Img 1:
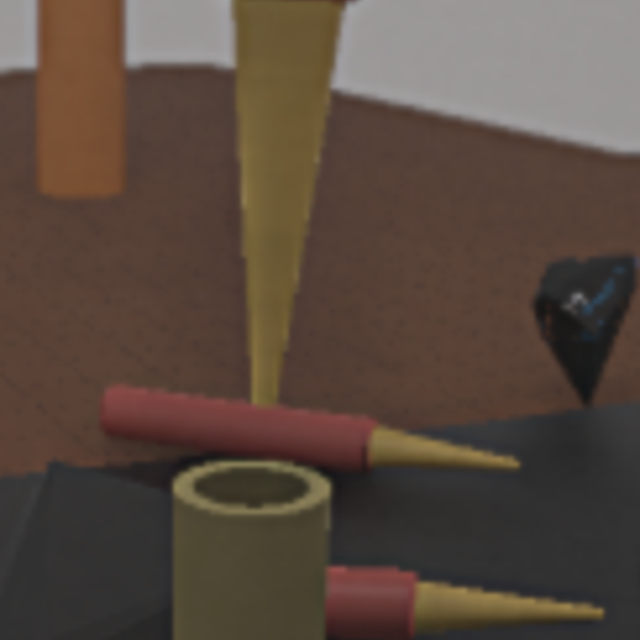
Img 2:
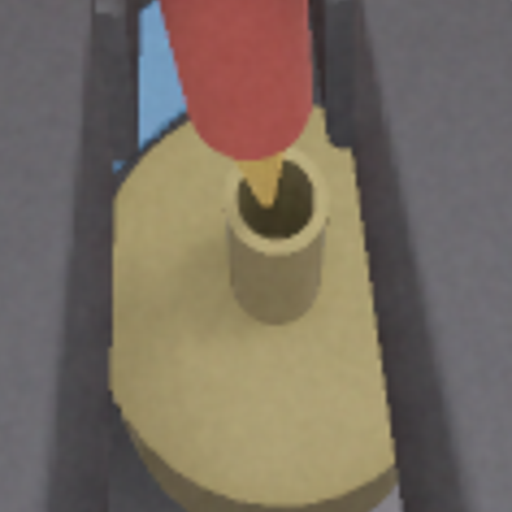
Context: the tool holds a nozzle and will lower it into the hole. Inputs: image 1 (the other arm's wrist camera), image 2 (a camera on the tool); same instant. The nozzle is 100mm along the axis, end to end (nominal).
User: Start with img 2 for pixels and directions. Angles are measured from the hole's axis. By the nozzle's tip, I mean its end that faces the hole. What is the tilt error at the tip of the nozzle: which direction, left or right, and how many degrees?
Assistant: Right, 3°
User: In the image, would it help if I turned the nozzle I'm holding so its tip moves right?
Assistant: No
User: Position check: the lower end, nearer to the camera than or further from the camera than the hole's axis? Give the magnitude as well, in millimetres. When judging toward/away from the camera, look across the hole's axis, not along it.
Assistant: 2.0 mm nearer
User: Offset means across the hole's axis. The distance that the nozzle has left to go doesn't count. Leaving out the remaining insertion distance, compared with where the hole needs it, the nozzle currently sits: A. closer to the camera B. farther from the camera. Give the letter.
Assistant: A
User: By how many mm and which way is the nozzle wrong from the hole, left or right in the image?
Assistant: 1.2 mm left
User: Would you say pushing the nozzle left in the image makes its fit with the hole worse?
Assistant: Yes
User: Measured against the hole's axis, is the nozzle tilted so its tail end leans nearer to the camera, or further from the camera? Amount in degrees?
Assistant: 1° nearer
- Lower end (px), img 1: (263, 403)
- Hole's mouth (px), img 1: (251, 486)
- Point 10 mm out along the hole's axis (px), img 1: (253, 369)
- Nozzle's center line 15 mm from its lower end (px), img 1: (275, 222)
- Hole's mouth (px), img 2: (276, 198)
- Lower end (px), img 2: (266, 197)
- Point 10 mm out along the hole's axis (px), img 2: (276, 170)
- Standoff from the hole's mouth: 6.5 mm
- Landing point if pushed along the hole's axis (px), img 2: (266, 214)
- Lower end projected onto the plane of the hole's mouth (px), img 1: (262, 478)
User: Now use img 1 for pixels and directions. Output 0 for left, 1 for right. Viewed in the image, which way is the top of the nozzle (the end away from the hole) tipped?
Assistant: 1
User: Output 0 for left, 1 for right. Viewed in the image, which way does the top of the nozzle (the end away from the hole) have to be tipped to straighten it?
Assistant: 0
